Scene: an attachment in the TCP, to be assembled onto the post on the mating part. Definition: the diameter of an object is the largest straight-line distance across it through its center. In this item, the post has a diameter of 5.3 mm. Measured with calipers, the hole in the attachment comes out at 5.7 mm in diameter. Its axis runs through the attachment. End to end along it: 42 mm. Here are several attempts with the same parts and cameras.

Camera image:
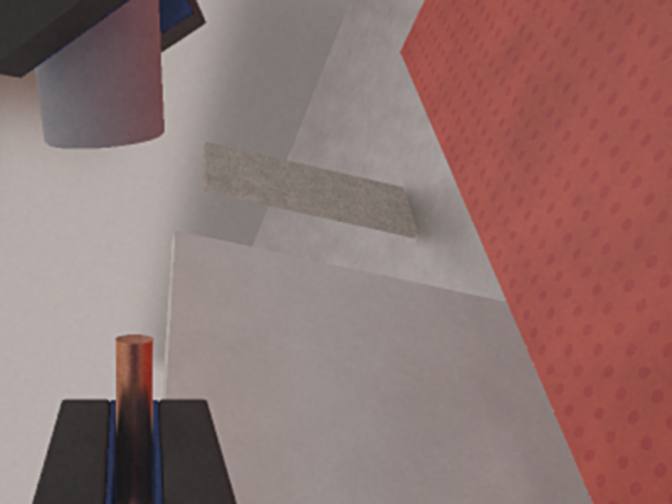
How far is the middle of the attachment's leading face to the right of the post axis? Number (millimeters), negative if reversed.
-4
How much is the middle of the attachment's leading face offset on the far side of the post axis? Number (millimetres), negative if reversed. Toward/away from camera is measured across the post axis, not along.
1
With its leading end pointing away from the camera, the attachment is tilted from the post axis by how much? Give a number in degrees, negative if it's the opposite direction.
10
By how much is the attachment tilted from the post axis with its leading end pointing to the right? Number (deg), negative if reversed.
4
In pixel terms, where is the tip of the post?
(134, 338)
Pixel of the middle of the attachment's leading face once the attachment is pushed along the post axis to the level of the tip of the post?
(107, 336)
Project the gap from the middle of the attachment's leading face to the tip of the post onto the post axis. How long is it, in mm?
26 mm

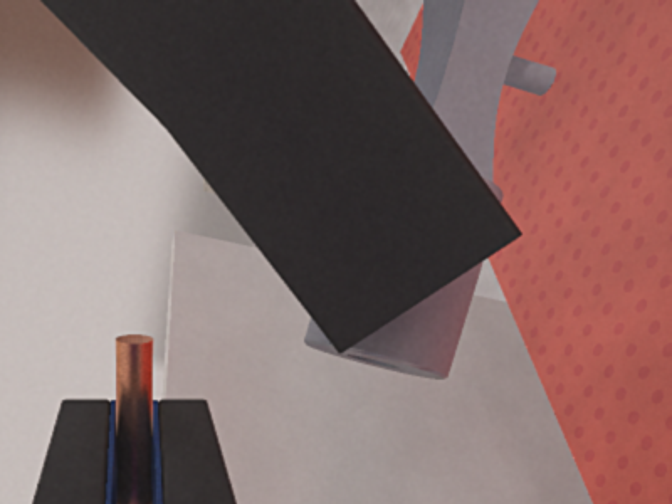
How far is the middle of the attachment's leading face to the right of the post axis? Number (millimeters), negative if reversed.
29
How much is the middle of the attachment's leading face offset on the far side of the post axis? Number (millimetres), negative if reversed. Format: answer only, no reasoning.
-17
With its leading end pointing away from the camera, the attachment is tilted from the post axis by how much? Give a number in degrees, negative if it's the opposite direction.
-17
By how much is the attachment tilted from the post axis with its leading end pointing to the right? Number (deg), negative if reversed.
-13
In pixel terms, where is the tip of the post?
(134, 338)
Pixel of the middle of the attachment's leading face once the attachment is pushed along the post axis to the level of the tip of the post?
(370, 386)
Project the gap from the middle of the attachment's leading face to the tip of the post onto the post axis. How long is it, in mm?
3 mm

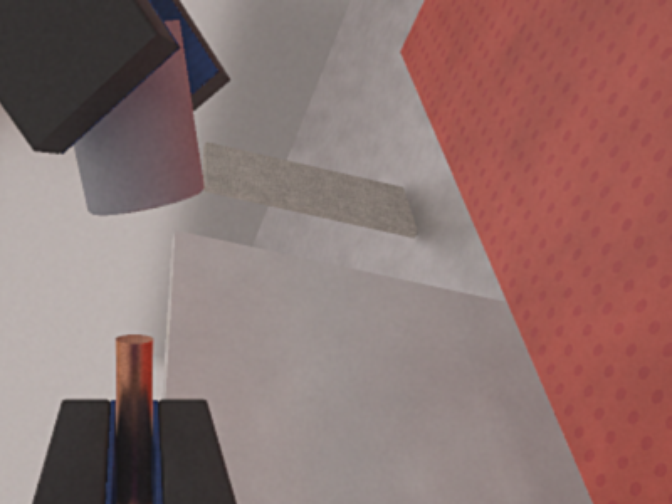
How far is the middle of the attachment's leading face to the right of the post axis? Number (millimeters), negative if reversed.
2
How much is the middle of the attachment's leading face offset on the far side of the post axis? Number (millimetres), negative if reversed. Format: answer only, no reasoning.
0
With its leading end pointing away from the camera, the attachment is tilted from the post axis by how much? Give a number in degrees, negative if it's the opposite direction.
5
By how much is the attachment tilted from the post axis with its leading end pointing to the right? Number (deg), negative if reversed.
11
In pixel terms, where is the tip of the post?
(134, 338)
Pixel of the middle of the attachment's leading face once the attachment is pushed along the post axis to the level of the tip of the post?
(145, 338)
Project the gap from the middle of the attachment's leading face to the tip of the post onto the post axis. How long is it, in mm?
19 mm

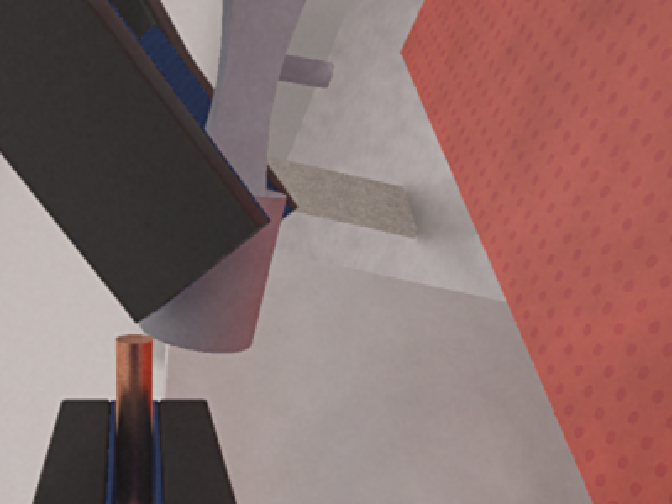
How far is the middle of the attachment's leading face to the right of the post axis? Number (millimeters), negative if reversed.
8
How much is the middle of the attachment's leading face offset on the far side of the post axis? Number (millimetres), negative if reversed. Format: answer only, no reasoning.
-3
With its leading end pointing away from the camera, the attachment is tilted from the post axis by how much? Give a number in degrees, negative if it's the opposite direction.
3
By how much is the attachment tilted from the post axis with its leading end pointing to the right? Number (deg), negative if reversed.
-9
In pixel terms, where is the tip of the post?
(134, 338)
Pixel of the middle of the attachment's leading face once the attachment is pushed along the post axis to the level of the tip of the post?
(194, 344)
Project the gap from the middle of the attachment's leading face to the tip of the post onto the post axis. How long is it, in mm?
1 mm
